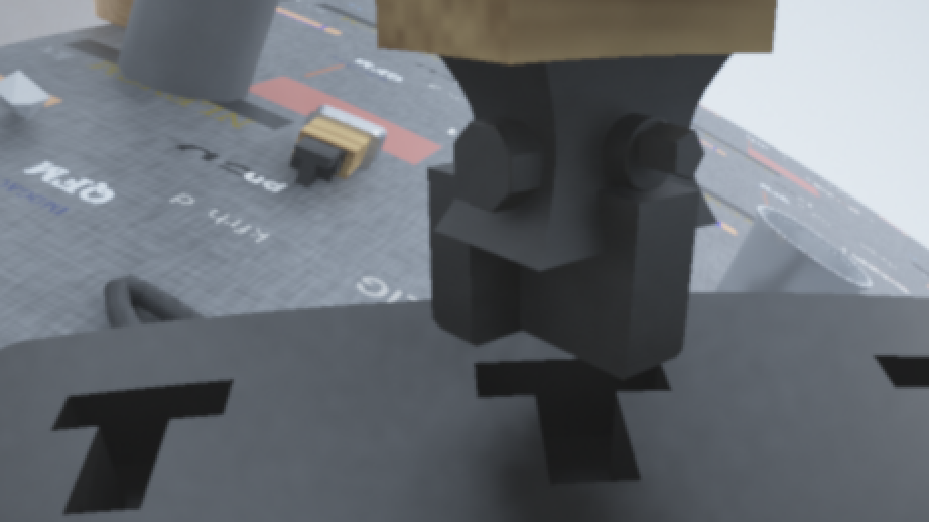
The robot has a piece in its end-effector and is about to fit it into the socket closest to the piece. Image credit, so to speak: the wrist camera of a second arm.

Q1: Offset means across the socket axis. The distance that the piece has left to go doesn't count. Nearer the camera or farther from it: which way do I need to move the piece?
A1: Nearer the camera.

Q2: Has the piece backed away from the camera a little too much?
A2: Yes

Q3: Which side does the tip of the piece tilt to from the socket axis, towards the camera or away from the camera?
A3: Towards

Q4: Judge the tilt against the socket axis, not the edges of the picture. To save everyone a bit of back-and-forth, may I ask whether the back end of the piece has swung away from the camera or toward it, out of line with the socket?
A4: Away

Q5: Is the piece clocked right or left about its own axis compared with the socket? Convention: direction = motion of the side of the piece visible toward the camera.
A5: Right

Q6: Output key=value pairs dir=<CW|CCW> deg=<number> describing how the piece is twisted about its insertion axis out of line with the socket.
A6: dir=CCW deg=36
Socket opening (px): x=580, y=414
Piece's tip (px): x=576, y=333
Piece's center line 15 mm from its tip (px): x=588, y=73
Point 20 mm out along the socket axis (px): x=597, y=86
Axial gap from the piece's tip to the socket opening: 5.0 mm
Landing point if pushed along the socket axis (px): x=573, y=402
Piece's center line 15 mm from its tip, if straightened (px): x=587, y=80
